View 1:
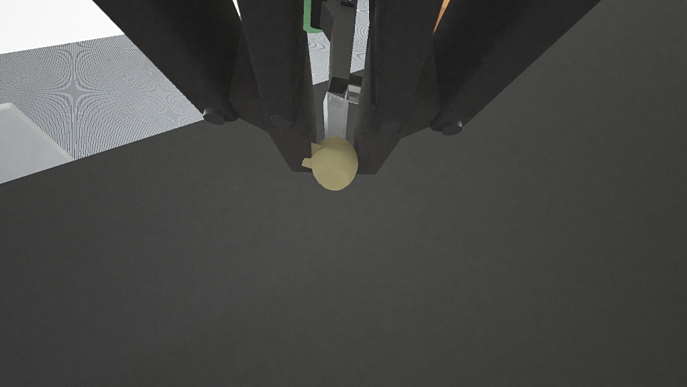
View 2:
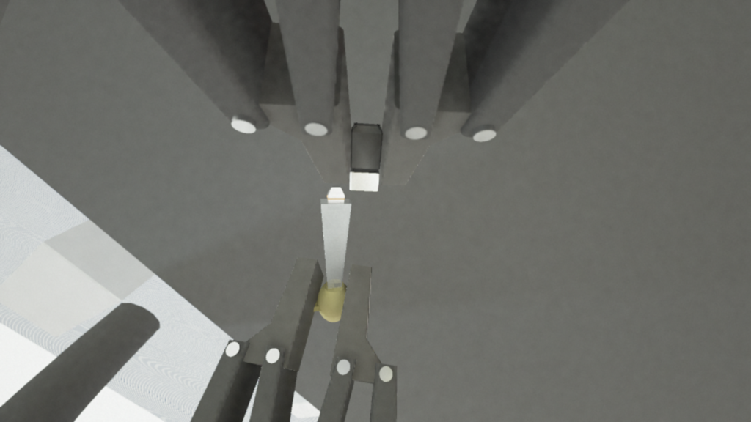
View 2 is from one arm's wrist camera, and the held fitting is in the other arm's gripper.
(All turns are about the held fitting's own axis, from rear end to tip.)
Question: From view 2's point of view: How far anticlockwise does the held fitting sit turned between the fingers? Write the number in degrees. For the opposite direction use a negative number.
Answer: 18.9
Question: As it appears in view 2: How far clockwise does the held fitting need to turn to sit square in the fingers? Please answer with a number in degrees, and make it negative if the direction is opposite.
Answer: 18.9
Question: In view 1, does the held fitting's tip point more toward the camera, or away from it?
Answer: away
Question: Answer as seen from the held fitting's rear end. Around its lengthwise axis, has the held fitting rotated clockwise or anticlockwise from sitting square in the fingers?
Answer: clockwise
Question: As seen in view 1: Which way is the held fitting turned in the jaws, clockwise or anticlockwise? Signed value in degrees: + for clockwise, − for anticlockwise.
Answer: 18.9
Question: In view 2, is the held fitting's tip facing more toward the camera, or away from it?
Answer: toward
